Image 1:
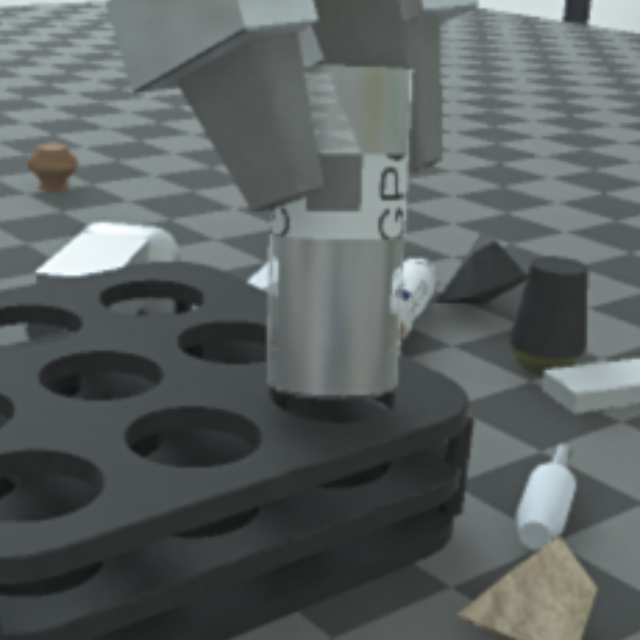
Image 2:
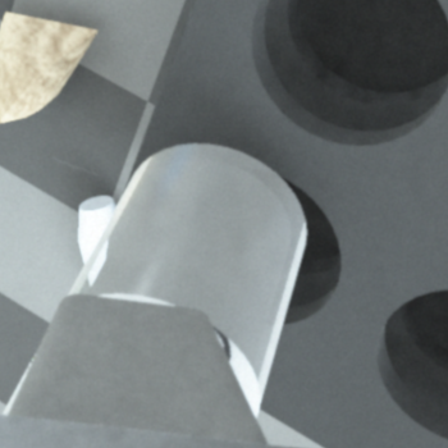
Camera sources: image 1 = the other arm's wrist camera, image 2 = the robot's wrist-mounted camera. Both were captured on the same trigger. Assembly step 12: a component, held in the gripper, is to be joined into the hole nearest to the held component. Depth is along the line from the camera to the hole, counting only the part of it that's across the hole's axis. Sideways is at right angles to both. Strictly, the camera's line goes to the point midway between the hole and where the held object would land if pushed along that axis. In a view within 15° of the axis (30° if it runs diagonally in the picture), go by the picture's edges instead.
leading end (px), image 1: (331, 387)
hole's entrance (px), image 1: (332, 394)
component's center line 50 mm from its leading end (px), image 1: (340, 124)
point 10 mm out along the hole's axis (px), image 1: (335, 349)
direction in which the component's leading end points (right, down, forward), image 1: [-0.02, 0.97, 0.26]
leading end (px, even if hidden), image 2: (216, 215)
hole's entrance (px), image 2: (253, 248)
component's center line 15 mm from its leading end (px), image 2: (186, 288)
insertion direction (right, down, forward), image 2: [0.40, -0.40, 0.83]
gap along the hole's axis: 0.54 cm
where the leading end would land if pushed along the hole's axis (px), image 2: (230, 198)
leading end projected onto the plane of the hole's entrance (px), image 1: (329, 411)

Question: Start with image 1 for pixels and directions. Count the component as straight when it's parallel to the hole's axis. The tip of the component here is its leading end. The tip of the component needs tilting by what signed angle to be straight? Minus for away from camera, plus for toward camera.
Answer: -12°

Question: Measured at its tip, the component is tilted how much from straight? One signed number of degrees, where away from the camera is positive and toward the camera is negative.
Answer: -12°

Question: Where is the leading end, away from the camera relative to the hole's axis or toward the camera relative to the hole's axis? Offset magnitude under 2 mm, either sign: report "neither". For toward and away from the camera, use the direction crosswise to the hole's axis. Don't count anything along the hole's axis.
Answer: toward

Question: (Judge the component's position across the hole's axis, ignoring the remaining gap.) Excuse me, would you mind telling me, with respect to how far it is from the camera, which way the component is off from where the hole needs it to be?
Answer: Too near the camera

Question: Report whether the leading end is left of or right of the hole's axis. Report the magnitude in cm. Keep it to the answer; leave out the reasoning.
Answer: left, 0.03 cm

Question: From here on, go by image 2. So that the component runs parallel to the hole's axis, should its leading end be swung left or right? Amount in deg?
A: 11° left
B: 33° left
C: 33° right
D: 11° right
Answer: D

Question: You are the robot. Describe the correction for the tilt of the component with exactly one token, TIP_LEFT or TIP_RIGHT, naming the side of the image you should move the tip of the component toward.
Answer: TIP_RIGHT

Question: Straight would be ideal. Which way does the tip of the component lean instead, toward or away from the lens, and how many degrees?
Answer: Toward the lens, 5°

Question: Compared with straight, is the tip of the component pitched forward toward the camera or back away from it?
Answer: The tip is pitched forward toward the camera.
